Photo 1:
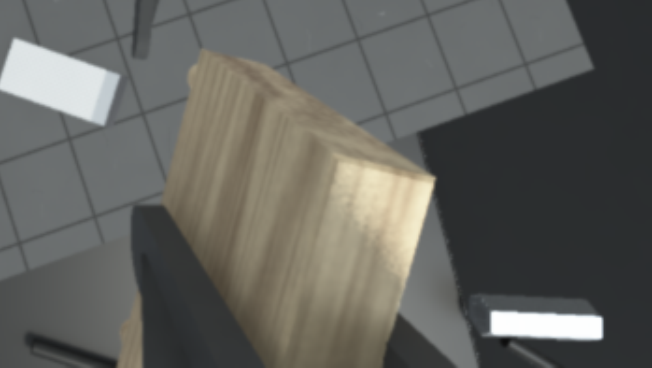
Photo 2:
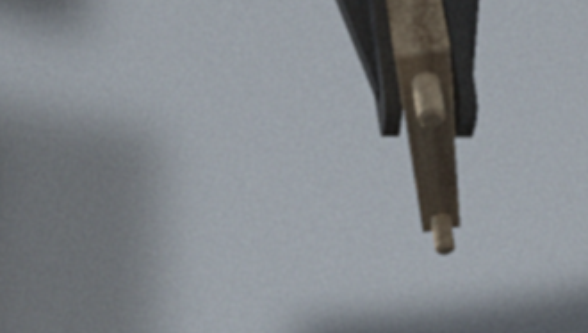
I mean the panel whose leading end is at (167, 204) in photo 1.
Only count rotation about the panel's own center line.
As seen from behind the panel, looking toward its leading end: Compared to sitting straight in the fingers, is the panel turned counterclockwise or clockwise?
clockwise

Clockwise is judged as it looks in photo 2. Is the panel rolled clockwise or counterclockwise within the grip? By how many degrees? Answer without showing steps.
counterclockwise, 14°

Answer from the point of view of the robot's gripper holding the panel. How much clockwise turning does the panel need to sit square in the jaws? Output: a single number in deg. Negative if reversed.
-14

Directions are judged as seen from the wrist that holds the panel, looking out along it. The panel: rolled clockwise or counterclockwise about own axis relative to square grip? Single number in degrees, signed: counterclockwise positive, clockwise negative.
-14
